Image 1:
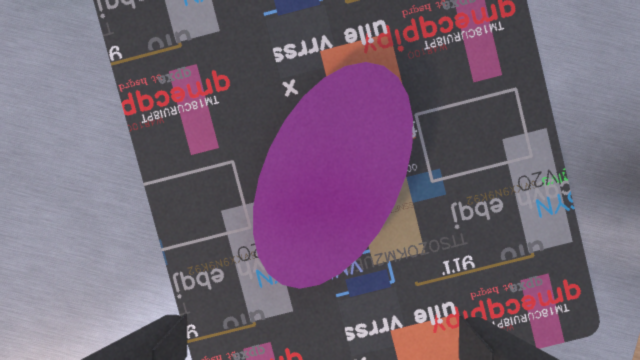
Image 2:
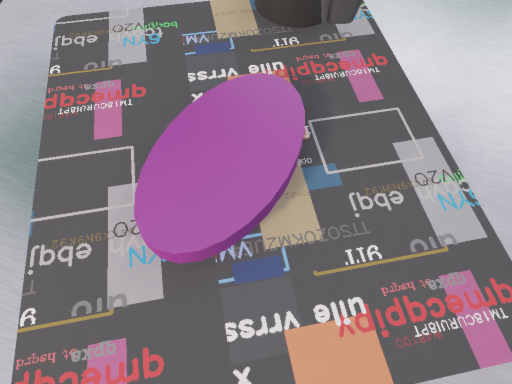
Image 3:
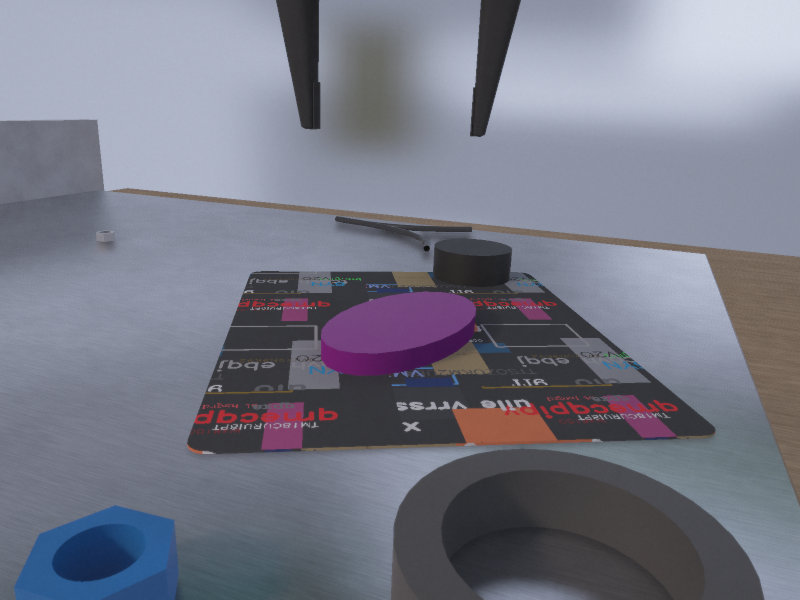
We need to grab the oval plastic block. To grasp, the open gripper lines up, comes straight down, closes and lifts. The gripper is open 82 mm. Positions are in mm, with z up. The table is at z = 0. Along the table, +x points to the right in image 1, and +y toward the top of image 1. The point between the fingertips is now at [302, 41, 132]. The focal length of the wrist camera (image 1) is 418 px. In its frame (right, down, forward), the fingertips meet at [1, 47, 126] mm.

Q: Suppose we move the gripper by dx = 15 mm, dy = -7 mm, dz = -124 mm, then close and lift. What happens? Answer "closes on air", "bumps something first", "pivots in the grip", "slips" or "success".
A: bumps something first

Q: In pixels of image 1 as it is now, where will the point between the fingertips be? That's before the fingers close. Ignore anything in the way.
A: [347, 261]
